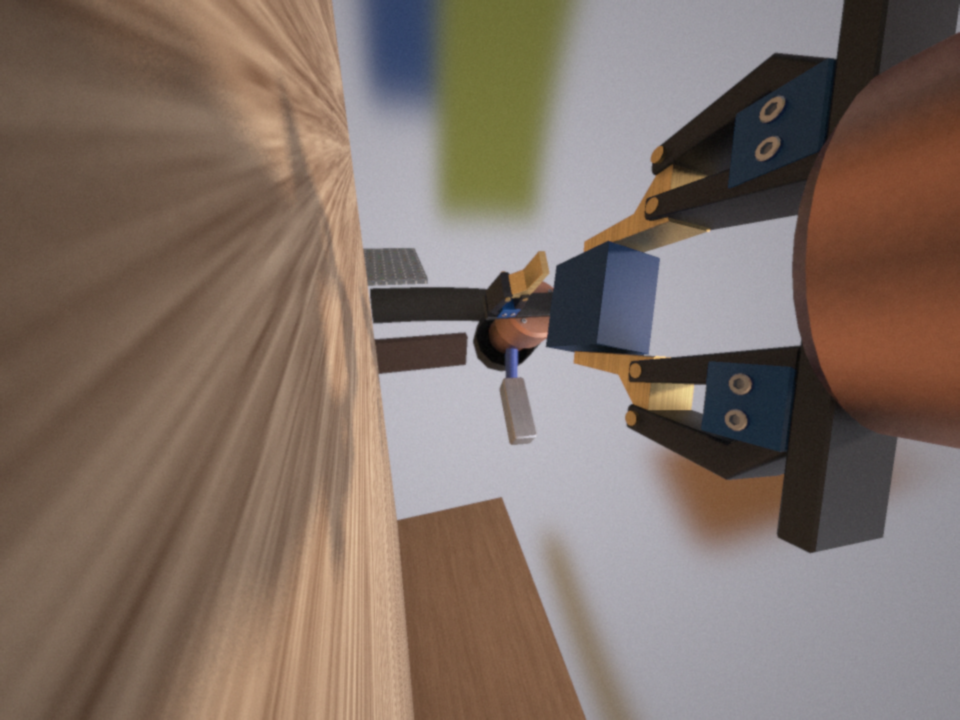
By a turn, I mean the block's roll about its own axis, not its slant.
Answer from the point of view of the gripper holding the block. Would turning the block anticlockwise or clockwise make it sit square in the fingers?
Anticlockwise
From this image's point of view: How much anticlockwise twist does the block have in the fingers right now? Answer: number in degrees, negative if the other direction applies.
-5
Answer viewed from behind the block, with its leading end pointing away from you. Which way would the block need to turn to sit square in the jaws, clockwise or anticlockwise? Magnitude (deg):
Anticlockwise, 5°
